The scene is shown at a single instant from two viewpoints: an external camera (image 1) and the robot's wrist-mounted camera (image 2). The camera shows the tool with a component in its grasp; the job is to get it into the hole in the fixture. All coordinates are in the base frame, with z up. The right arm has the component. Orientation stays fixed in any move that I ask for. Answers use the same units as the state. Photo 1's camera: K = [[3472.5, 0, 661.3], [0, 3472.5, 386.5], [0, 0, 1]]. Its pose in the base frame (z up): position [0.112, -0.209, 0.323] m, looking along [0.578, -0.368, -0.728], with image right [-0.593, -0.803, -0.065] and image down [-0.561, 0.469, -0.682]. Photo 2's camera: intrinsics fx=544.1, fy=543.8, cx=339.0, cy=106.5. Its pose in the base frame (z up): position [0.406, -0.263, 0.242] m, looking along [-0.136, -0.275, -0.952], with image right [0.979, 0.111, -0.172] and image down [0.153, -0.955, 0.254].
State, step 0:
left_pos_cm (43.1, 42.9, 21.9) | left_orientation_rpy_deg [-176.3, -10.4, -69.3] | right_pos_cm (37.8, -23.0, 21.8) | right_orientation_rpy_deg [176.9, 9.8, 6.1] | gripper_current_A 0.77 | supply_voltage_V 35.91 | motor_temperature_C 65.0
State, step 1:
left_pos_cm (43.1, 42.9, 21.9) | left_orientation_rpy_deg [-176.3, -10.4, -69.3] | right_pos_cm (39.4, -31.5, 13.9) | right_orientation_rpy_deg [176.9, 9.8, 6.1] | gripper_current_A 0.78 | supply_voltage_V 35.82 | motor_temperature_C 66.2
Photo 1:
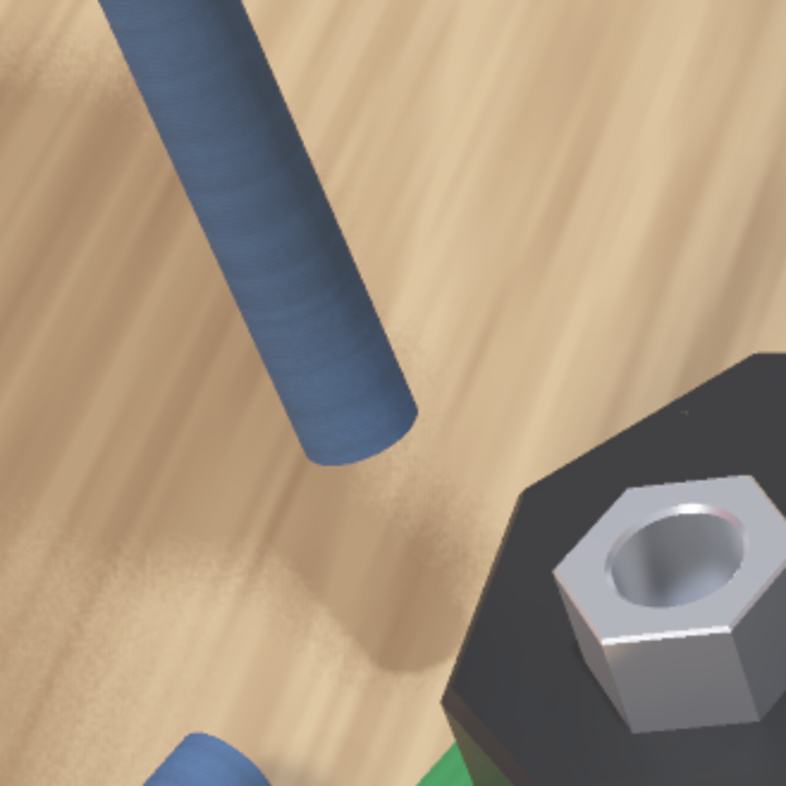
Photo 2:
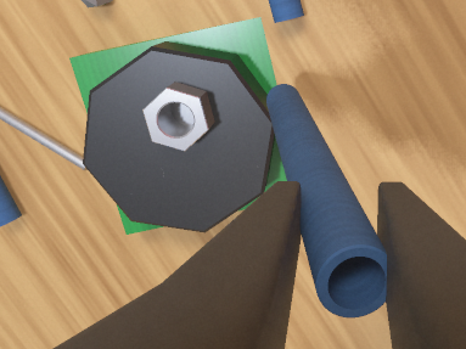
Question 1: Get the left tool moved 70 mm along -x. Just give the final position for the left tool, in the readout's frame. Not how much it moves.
(36.1, 42.9, 21.9)

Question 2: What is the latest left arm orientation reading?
[-176.3, -10.4, -69.3]

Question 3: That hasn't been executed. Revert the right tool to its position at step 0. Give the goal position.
(37.8, -23.0, 21.8)

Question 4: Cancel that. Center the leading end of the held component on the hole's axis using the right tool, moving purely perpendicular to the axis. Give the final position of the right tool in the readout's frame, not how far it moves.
(35.2, -32.8, 14.9)
